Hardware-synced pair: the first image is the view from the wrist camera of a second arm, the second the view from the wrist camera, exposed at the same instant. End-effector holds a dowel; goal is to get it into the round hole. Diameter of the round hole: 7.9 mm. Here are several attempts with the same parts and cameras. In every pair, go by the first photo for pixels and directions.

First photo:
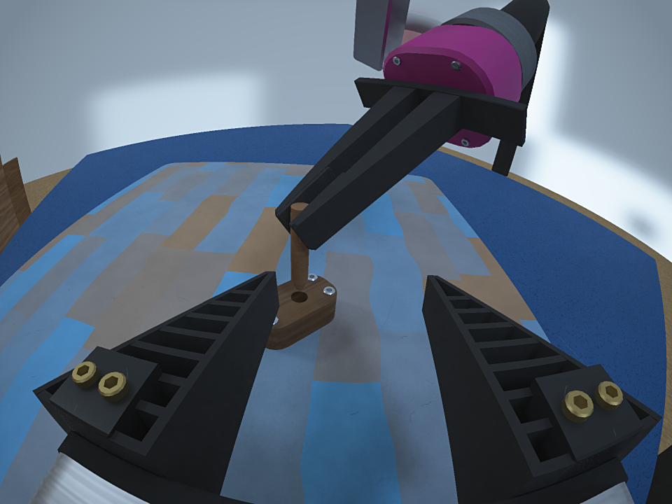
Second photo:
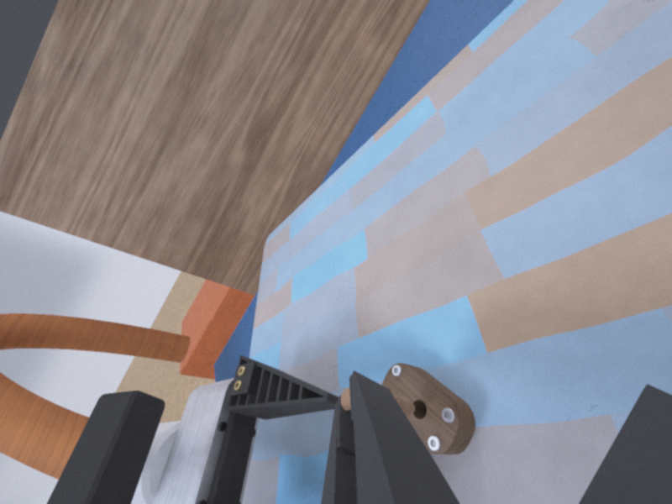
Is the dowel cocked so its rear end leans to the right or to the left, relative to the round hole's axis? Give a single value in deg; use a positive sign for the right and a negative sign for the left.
0
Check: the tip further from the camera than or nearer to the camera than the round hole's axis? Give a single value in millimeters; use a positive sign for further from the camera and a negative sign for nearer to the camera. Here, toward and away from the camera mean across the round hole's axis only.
0.0
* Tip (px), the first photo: (299, 287)
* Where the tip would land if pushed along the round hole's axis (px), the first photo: (299, 296)

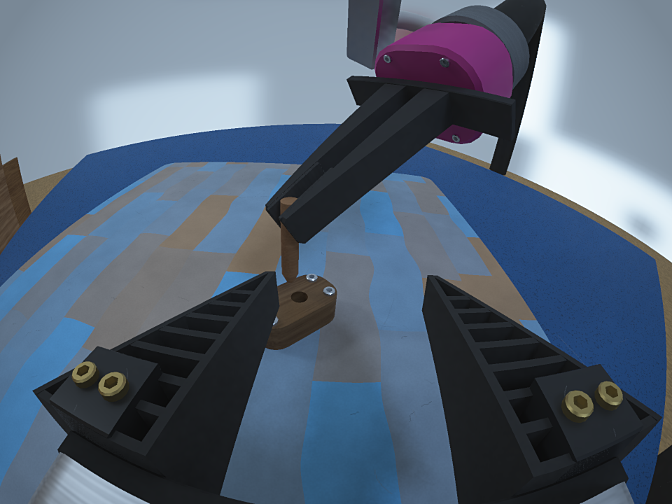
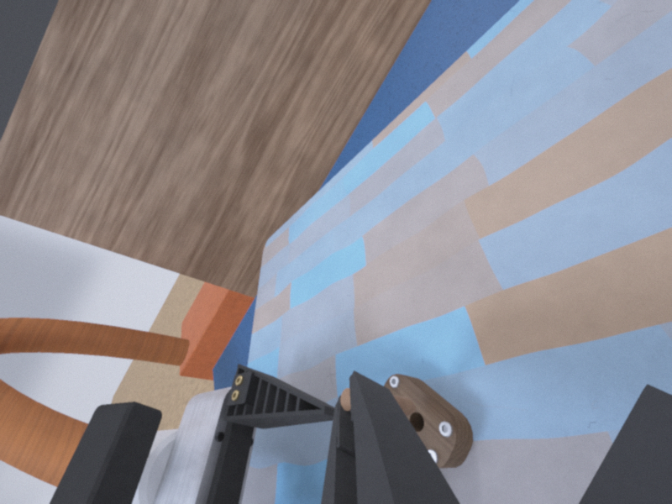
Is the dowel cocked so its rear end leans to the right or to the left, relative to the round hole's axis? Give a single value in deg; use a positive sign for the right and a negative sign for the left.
0
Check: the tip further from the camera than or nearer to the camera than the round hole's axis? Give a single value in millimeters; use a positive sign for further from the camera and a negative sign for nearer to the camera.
4.2
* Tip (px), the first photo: (290, 280)
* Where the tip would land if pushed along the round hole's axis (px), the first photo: (290, 291)

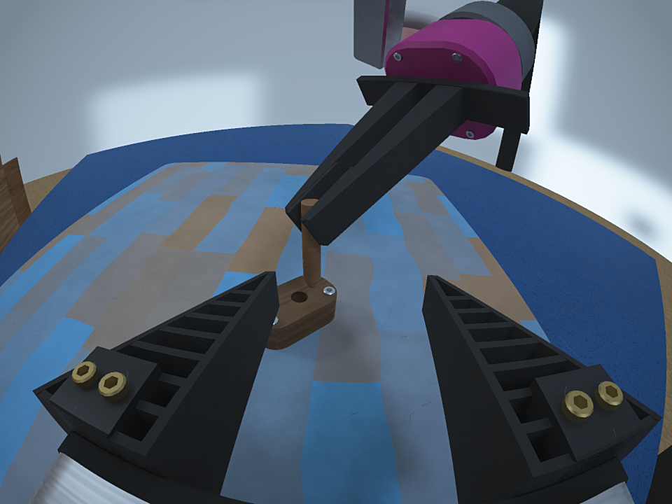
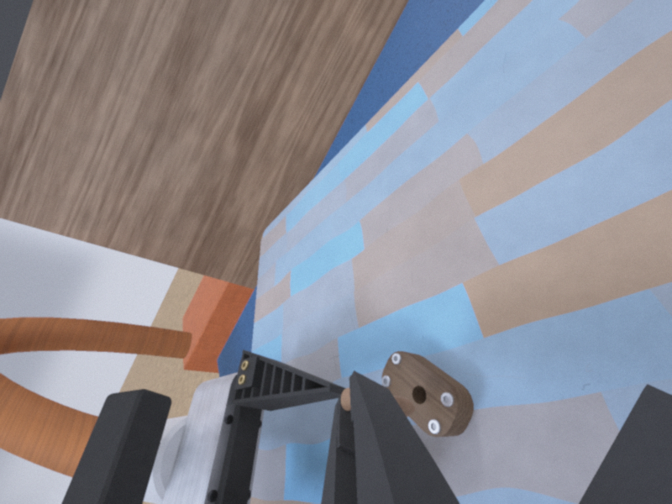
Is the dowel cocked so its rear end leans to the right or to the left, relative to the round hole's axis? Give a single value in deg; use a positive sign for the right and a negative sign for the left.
-3
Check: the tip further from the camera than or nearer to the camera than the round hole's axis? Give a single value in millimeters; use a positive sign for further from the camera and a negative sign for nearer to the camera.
-0.8
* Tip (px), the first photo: (312, 285)
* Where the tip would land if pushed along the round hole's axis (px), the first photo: (311, 298)
